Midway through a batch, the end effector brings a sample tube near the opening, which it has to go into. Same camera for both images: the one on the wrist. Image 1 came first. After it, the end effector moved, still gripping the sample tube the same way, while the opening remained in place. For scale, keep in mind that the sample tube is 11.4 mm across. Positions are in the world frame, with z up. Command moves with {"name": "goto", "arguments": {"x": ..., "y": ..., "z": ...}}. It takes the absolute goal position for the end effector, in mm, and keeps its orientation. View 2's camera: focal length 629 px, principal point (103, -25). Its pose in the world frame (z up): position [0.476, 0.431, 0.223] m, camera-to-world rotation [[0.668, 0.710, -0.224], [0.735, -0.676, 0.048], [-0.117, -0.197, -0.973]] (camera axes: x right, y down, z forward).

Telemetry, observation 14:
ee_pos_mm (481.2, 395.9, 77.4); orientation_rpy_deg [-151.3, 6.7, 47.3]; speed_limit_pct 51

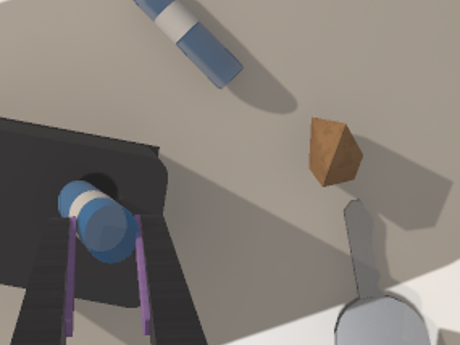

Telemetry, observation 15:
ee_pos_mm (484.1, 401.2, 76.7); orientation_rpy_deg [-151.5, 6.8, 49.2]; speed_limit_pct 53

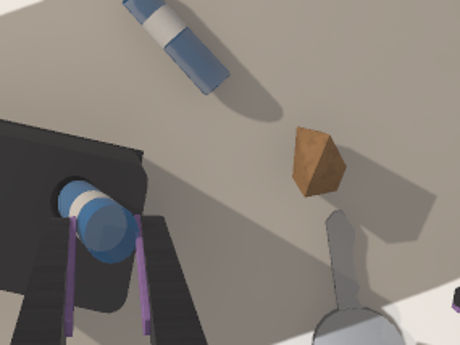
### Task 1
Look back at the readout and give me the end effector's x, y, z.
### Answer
(484.1, 401.2, 76.7)
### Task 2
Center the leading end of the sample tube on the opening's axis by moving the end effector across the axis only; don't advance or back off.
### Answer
{"name": "goto", "arguments": {"x": 483.9, "y": 400.2, "z": 76.8}}
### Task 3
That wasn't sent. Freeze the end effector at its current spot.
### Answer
{"name": "goto", "arguments": {"x": 484.1, "y": 401.2, "z": 76.7}}
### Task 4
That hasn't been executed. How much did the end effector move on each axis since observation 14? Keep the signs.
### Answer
(2.9, 5.3, -0.7)
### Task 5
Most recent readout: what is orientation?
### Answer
[-151.5, 6.8, 49.2]
